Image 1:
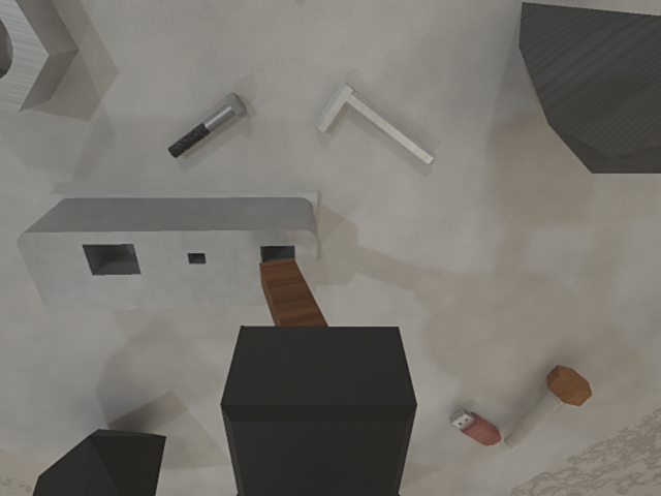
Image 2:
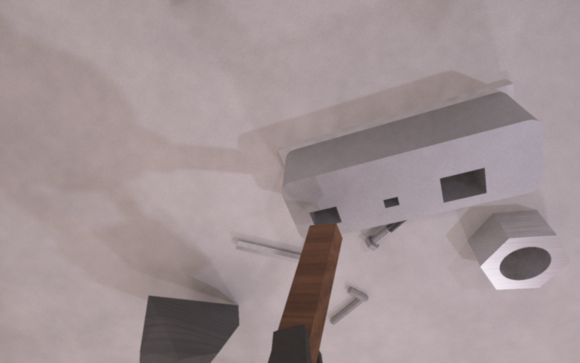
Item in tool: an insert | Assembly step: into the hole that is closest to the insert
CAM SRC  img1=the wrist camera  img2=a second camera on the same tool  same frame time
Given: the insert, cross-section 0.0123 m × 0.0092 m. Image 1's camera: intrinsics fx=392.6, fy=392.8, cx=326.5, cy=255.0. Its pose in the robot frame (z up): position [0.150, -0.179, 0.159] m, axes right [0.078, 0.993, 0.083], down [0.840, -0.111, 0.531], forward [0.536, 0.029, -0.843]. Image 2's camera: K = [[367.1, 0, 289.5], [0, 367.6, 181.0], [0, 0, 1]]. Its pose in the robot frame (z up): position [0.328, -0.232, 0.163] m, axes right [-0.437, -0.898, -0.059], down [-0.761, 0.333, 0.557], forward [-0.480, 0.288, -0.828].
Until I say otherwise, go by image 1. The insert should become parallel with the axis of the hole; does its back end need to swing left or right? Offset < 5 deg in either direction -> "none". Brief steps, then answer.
Tip at [277, 271]
30 mm back along its center line: [298, 323]
If it were straight, that would be at [275, 329]
The difference has a component of 23.5 px right
At about 3.43 px/mm, that's 23.5 / 3.43 = 6.9 mm
Its back end leans asin(6.9 / 30) = 13° that way, so its tip points left
=> left
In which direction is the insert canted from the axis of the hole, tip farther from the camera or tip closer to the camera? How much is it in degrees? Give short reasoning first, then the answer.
Tip at [277, 271]
30 mm back along its center line: [298, 323]
If it were straight, that would be at [275, 329]
The difference has a component of 4.8 px closer to the camera
At about 2.57 px/mm, that's 4.8 / 2.57 = 1.9 mm
Its back end leans asin(1.9 / 30) = 4° that way, so its tip points farther from the camera
=> farther, 4 deg
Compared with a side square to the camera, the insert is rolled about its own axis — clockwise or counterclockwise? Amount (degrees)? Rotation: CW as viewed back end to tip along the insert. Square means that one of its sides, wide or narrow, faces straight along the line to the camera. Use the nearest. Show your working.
Across its tip, its midline runs from [260, 274] to [294, 268]
Square to the camera, that would run from [261, 278] to [293, 264]
So it's rolled about 16° clockwise
=> clockwise, 16 deg
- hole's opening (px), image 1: [278, 257]
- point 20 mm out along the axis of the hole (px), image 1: [277, 289]
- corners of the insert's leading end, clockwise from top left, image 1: [259, 263], [293, 257], [294, 279], [261, 285]
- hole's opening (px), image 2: [325, 217]
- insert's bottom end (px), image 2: [326, 231]
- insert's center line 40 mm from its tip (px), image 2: [304, 314]
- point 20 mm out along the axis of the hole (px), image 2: [326, 249]
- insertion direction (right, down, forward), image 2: [0.06, -0.56, 0.83]
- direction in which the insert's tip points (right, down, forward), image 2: [0.26, -0.64, 0.73]
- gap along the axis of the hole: 9.5 mm
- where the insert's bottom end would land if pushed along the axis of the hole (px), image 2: [325, 217]
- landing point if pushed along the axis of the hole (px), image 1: [277, 257]
